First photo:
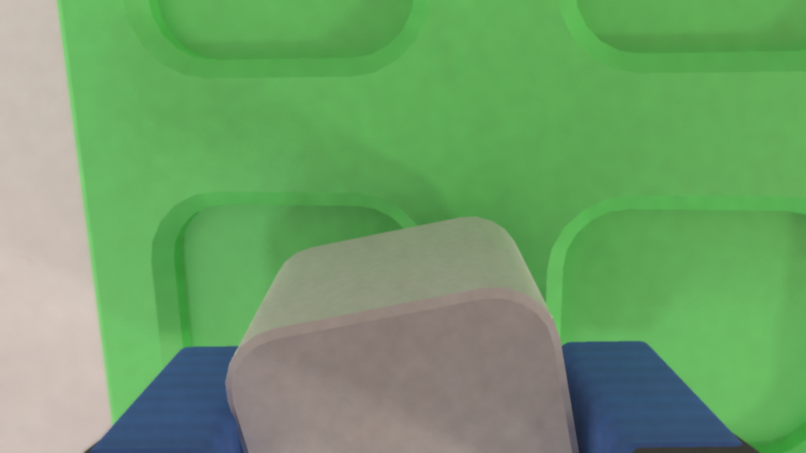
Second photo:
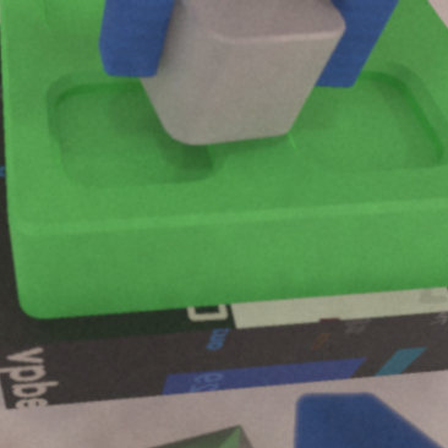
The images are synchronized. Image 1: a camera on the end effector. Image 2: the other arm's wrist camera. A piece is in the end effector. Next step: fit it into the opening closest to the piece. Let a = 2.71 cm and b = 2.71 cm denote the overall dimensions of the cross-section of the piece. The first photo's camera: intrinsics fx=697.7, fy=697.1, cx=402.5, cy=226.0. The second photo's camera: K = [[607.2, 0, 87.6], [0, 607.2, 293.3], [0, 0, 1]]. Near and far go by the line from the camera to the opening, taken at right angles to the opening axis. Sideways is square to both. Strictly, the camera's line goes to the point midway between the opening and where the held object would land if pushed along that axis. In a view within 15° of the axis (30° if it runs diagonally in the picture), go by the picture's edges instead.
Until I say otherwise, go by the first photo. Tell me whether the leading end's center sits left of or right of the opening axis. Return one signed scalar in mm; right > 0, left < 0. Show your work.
Leading end at (411, 343), opening at (292, 330)
Gap along the axis ≈ 5.2 mm
Pushed straight in, it lands at (415, 326)
Its miss has a component of 108.9 px right
Scale that way ≈ 8.25 px/mm
Offset = 108.9 / 8.25 = 13.2 mm
Final answer: 13.2
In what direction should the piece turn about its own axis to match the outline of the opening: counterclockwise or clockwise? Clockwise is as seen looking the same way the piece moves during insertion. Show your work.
Across its leading end, its midline runs from (300, 365) to (524, 322)
Matched to the opening, that would run from (296, 345) to (526, 342)
So it's rolled about 11° counterclockwise
Final answer: Clockwise
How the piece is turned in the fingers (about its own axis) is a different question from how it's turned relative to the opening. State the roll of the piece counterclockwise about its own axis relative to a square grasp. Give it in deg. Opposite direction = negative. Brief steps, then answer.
Across its leading end, its midline runs from (300, 365) to (524, 322)
Square in the fingers, that would run from (296, 345) to (526, 342)
So it's rolled about 11° counterclockwise
Final answer: 11
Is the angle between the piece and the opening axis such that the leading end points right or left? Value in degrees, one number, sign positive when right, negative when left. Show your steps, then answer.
Leading end at (411, 343)
20 mm back along its center line: (412, 446)
If it were straight, that would be at (385, 439)
The difference has a component of 27.2 px right
At about 11.76 px/mm, that's 27.2 / 11.76 = 2.3 mm
Its tail end leans asin(2.3 / 20) = 7° that way, so its leading end points left
Final answer: -7
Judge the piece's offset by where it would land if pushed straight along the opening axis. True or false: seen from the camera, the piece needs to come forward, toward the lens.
False
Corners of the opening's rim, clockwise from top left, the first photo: (161, 207), (415, 210), (418, 448), (184, 436)
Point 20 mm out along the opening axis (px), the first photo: (234, 412)
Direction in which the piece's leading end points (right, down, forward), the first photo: [0.01, -0.27, 0.96]
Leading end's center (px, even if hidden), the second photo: (211, 94)
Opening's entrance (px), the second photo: (133, 122)
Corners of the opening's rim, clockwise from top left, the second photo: (52, 78), (192, 71), (224, 172), (64, 182)
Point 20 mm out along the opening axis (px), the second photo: (143, 32)
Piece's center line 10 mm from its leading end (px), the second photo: (227, 50)
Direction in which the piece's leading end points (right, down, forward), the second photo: [-0.14, 0.53, 0.83]
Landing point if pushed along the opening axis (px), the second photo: (206, 114)
